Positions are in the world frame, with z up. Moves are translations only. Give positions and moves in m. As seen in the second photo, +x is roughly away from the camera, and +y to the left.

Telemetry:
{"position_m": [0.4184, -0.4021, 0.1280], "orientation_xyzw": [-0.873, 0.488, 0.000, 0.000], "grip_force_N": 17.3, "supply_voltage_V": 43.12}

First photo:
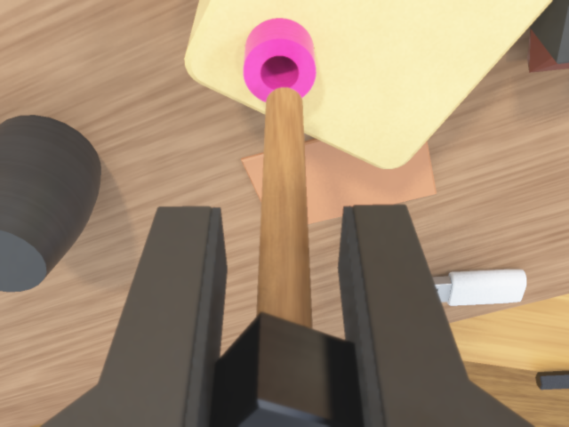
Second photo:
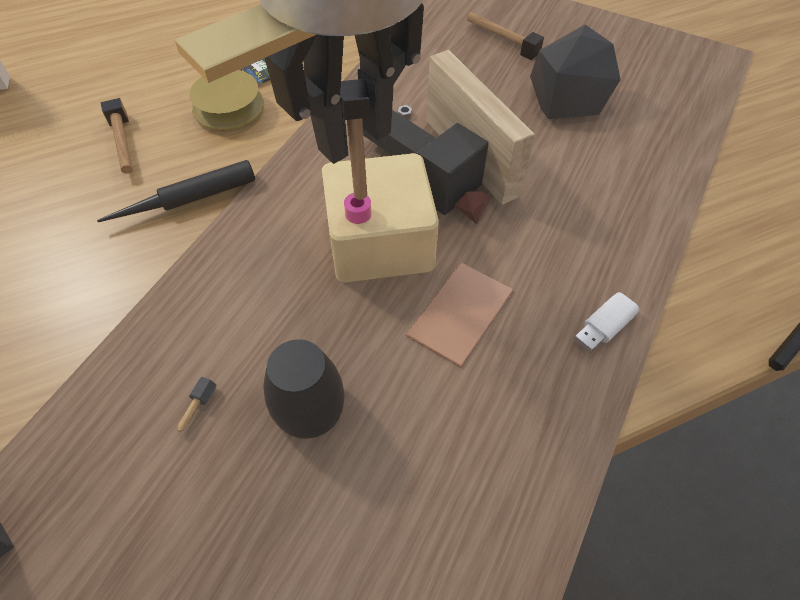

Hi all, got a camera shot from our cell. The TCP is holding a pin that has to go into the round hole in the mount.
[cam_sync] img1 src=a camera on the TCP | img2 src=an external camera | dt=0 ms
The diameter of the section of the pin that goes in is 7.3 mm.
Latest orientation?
[-0.873, 0.488, 0.000, 0.000]

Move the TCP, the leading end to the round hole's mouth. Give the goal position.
[0.4201, -0.4000, 0.1204]
